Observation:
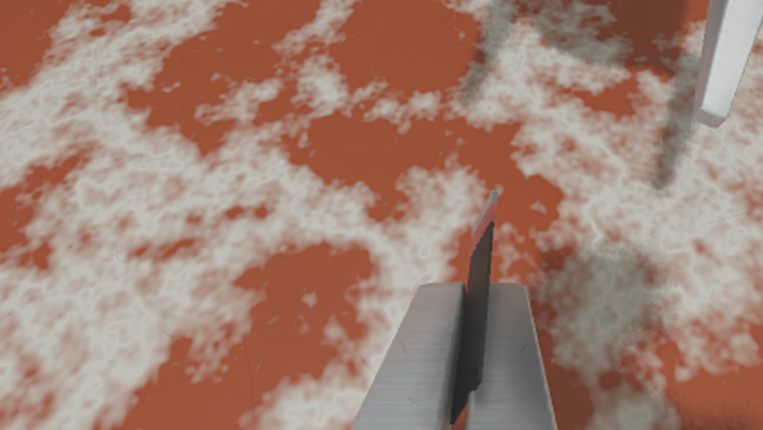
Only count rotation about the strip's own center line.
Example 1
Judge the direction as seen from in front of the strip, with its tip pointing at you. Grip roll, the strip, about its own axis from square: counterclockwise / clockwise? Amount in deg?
counterclockwise, 27 degrees
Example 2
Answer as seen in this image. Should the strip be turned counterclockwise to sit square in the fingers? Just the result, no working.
yes
